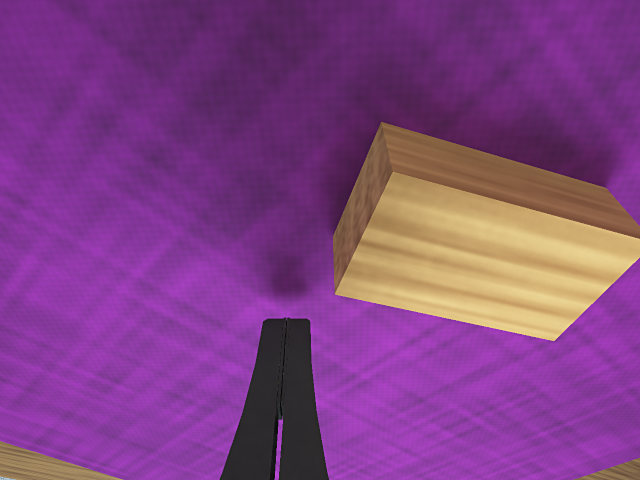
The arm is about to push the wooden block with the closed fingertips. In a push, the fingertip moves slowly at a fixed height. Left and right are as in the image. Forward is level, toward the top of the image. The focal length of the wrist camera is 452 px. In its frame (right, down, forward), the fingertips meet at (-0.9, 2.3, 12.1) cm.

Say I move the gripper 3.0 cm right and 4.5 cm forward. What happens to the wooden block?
It slides, and turns clockwise by about 45° (seen from above).

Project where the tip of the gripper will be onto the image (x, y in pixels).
(425, 180)
